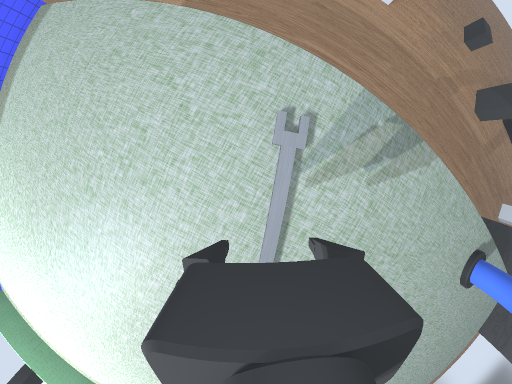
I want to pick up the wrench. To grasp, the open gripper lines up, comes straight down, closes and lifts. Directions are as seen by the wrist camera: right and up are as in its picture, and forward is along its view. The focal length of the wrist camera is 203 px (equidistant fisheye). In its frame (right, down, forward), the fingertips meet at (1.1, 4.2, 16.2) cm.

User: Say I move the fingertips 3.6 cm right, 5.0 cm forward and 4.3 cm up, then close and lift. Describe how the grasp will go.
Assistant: It's held firmly, and lifts cleanly.

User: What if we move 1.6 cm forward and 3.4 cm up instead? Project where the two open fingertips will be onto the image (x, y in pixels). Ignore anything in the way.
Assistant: (230, 201) and (305, 200)

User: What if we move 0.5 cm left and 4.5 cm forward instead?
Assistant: (229, 233) and (293, 231)

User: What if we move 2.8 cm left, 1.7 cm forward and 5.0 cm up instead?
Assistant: (200, 183) and (274, 181)

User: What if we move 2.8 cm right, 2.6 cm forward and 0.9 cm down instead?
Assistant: (262, 246) and (328, 242)
